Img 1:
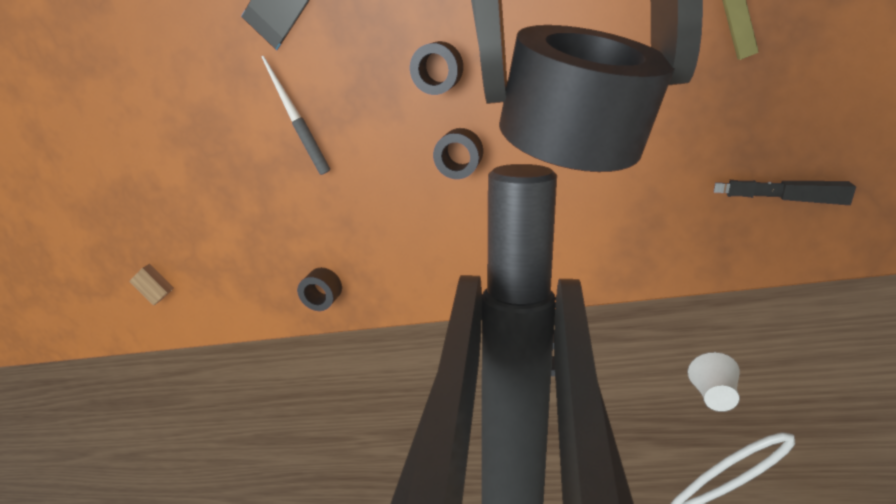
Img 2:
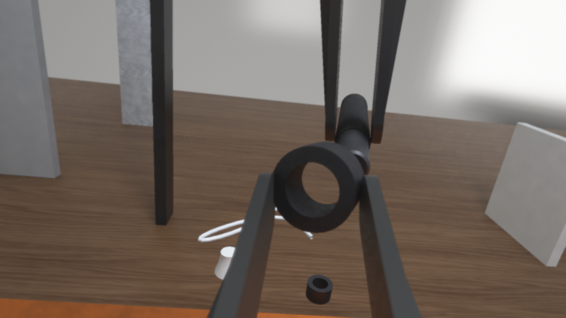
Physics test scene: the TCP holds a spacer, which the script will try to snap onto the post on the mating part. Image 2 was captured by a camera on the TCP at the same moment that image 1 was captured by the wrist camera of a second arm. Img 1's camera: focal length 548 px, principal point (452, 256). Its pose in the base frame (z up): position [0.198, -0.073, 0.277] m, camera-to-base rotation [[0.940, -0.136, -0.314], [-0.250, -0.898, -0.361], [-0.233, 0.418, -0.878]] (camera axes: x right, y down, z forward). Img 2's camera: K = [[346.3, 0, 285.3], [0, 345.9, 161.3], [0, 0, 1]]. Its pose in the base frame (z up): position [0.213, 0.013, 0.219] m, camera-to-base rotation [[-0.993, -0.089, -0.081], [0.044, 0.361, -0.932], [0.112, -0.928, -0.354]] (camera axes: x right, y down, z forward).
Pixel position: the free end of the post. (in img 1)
(522, 170)
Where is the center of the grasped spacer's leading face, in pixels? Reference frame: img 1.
(569, 137)
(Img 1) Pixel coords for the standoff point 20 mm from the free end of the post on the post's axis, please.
(525, 57)
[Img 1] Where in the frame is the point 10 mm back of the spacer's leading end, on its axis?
(584, 85)
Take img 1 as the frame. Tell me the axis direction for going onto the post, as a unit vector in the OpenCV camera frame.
[0.02, 0.93, 0.38]
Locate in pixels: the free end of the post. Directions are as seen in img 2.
(351, 168)
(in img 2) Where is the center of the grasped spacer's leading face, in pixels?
(325, 180)
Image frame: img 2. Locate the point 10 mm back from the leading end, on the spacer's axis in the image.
(317, 185)
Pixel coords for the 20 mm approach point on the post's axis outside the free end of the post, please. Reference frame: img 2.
(350, 194)
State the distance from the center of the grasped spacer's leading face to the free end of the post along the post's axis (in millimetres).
5.6
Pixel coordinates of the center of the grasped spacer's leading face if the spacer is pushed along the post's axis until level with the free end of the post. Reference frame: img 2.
(326, 173)
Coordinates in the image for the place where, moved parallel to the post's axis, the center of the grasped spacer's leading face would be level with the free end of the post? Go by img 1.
(567, 167)
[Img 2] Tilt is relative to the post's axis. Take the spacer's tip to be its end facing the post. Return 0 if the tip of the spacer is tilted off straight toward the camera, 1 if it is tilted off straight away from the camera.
1
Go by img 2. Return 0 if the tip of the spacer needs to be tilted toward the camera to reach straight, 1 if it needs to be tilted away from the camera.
0
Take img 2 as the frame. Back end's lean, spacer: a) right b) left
b
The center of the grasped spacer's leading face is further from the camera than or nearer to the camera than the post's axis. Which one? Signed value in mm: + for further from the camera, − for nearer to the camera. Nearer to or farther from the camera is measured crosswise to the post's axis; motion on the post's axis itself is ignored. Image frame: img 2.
3.3
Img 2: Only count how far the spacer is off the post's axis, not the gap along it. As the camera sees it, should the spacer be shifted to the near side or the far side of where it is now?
the near side
